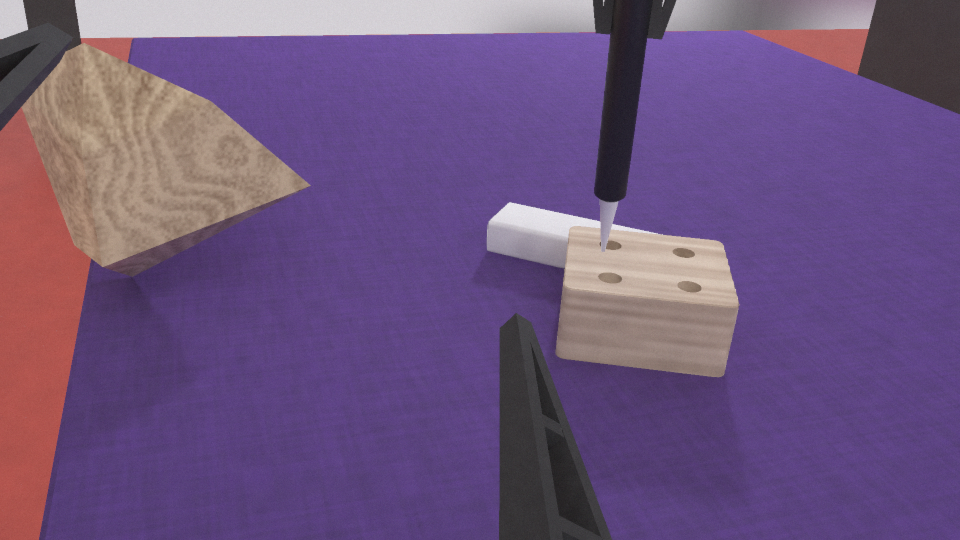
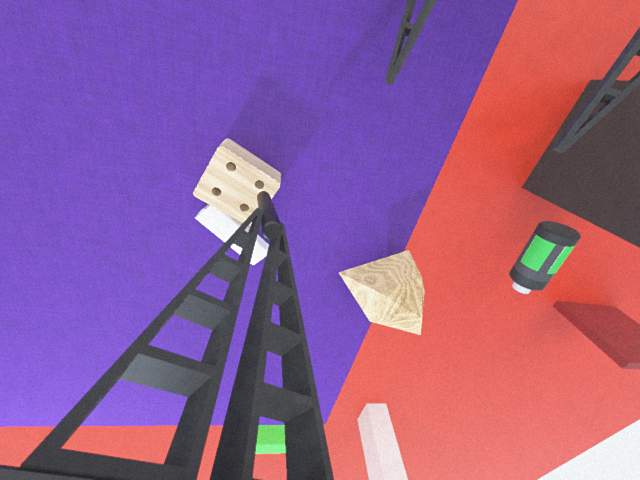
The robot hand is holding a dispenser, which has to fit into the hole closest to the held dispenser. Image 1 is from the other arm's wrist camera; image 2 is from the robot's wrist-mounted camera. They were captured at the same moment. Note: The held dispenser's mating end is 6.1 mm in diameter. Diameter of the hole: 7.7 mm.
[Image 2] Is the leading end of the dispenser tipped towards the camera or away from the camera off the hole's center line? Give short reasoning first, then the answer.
Leading end at (262, 191)
50 mm back along its center line: (266, 207)
If it were straight, that would be at (254, 221)
The difference has a component of 15.7 px towards the camera
At about 1.42 px/mm, that's 15.7 / 1.42 = 11.1 mm
Its tail end leans asin(11.1 / 50) = 13° that way, so its leading end points away from the camera
So: Away

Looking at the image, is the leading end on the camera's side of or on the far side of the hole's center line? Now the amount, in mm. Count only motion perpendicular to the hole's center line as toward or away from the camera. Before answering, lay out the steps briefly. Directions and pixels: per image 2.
Image 2: leading end at (262, 191), hole at (259, 184)
Image 1: leading end at (603, 250), hole at (610, 277)
Let g be the gap along the axis, d the offset away from image 2's camera, and s the offset to the right in image 2
s ≈ 3.2 mm
In image 2 it looks 4.4 mm out along the axis: 0.37 g + 0.93 d - 0.02 s = 4.4
In image 1 it looks 8.1 mm out along the axis: 0.89 g + 0.42 d - 0.16 s = 8.1
Solving: g = 9.1 mm, d = 1.2 mm
So: Far side, 1.2 mm

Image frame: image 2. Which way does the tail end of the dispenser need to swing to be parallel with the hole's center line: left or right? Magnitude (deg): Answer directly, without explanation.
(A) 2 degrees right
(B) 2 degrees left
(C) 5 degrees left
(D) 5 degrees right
C
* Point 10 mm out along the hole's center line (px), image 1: (614, 249)
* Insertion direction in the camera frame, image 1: [-0.05, 0.89, 0.46]
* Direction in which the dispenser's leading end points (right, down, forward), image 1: [0.00, 0.76, 0.65]
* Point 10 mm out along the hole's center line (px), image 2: (258, 189)
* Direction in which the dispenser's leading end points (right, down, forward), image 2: [-0.25, -0.36, 0.90]
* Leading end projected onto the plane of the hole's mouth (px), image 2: (263, 187)
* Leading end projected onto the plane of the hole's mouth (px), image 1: (599, 276)

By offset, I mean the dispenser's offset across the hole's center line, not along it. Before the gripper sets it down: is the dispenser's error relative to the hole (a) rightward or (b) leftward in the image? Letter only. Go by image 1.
b

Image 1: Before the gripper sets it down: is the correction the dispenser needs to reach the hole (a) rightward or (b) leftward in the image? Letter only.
a

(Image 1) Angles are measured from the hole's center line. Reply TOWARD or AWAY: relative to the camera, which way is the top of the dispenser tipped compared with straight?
TOWARD

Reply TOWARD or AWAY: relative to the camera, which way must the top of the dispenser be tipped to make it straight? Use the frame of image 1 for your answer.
AWAY
